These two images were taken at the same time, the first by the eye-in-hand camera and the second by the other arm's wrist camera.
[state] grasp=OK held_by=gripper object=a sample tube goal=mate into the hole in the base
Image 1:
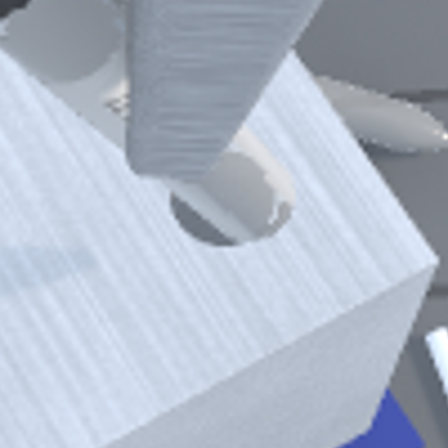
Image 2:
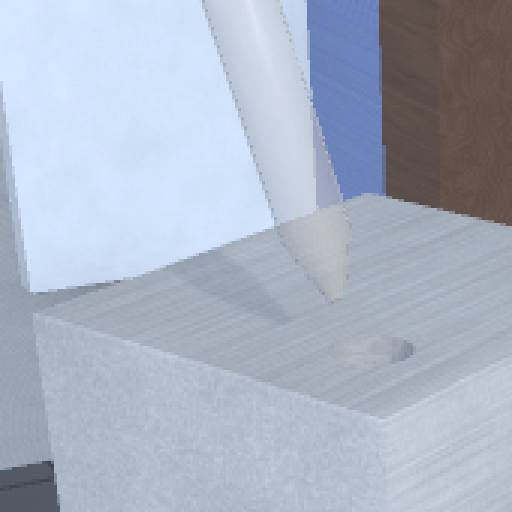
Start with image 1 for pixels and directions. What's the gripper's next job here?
Swing the sample tube's back end 14.8 degrees right and 14.6 degrees away from the camera, pivoting on its bottom. Shift the sample tube 5 mm left and 5 mm away from the camera. Then slide it straight in.
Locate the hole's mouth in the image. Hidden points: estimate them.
(222, 197)
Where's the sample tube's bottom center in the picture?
(267, 214)
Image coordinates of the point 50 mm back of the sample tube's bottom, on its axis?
(140, 93)
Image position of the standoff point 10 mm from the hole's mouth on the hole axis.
(228, 159)
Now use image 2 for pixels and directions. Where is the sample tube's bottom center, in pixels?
(337, 300)
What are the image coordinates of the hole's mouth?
(371, 350)
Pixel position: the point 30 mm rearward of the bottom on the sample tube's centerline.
(259, 59)
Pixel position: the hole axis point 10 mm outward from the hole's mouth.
(368, 276)
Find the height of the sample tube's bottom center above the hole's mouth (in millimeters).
9 mm
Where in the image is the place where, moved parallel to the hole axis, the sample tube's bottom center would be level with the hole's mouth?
(340, 366)
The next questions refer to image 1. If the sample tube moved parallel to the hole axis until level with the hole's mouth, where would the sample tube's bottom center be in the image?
(260, 246)
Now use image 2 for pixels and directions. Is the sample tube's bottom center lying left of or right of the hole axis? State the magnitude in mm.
Left, 4 mm
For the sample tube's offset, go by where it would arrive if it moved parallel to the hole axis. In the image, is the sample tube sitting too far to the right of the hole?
No
